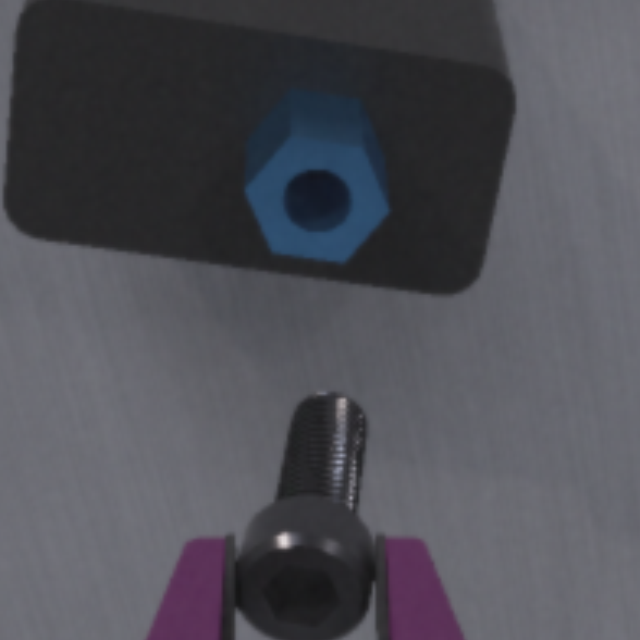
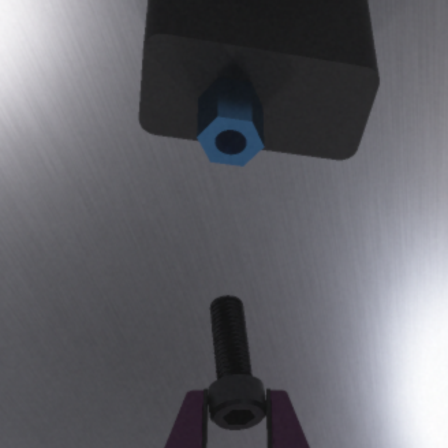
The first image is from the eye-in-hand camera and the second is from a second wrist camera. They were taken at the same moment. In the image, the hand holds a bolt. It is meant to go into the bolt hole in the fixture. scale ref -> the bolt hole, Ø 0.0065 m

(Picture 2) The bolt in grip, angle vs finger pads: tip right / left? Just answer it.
left
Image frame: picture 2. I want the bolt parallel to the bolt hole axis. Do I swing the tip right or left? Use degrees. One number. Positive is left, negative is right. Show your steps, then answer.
Tip at (226,305)
20 mm back along its center line: (237,401)
If it were straight, that would be at (225,401)
The difference has a component of 11.4 px right
At about 6.2 px/mm, that's 11.4 / 6.2 = 1.8 mm
Its rear end leans asin(1.8 / 20) = 5° that way, so its tip points left
=> -5
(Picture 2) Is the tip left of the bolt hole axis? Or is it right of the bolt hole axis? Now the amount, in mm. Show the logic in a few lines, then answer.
Tip at (226,305), bolt hole at (230,142)
Gap along the axis ≈ 41.8 mm
Pushed straight in, it lands at (227,143)
Its miss has a component of 3.3 px left
Scale that way ≈ 4.97 px/mm
Offset = 3.3 / 4.97 = 0.7 mm
=> 0.7 mm left
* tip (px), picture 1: (329,423)
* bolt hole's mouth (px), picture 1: (317,201)
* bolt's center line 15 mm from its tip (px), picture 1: (312,530)
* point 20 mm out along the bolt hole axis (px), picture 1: (318,297)
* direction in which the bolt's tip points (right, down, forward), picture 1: [0.00, -0.53, 0.85]
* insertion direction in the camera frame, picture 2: [-0.06, -0.83, 0.56]
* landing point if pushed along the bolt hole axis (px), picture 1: (324,199)
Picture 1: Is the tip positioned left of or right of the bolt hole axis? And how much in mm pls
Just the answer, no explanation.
0.7 mm right
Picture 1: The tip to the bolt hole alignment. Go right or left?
left
